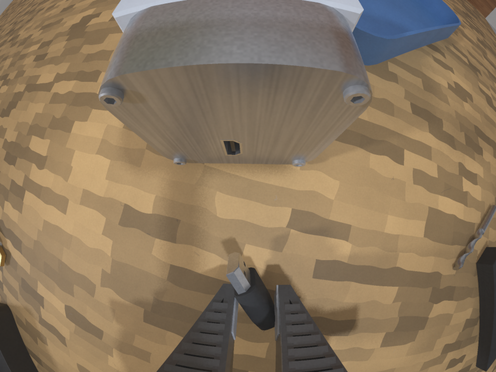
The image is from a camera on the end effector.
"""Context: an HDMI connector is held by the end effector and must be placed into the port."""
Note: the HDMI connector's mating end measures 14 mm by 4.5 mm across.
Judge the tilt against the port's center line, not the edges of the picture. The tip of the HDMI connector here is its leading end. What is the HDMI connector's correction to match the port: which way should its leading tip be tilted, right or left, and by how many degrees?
Right, 28 degrees

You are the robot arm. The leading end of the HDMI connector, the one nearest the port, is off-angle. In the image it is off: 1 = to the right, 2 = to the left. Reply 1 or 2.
2

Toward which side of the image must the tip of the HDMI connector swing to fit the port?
Right

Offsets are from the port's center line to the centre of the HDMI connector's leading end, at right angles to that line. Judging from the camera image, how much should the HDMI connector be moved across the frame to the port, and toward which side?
1 mm toward the left

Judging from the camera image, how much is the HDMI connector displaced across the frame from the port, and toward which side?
1 mm toward the right

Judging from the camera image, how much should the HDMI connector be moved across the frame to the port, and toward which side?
1 mm toward the left

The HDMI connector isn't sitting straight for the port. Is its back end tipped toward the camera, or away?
Away

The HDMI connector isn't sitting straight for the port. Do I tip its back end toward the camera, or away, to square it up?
Toward

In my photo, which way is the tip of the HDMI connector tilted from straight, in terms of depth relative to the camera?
Toward the camera

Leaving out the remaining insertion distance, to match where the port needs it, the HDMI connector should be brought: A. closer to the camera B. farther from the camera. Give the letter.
A

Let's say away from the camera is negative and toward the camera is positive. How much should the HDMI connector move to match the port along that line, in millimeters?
+4 mm
